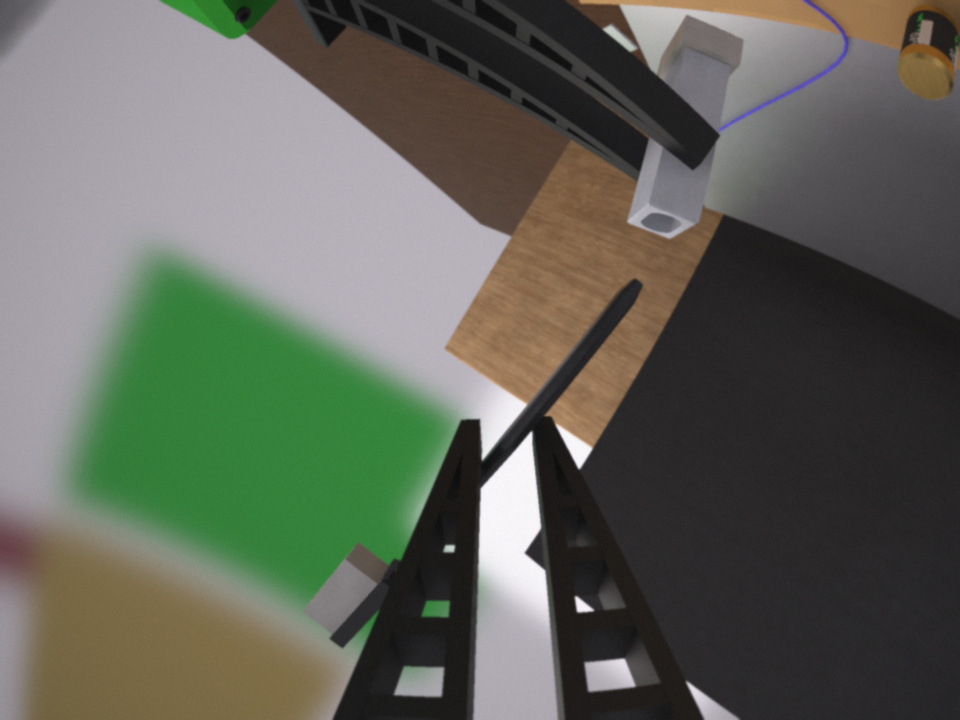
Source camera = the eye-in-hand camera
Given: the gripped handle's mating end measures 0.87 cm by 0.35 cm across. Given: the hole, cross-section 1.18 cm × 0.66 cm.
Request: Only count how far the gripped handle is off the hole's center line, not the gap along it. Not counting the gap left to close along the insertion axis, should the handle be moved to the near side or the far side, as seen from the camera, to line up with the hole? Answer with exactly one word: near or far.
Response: near
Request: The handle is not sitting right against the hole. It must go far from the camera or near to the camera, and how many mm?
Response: Near to the camera, by 3 mm.
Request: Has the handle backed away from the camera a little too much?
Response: Yes
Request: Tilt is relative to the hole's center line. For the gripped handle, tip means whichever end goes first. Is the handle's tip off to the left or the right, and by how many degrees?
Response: The right, 21.3°
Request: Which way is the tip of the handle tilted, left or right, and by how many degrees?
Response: Right, 21.3 degrees
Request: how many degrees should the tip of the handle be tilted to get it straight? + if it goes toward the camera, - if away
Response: -2.2°
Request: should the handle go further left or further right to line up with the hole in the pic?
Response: further right
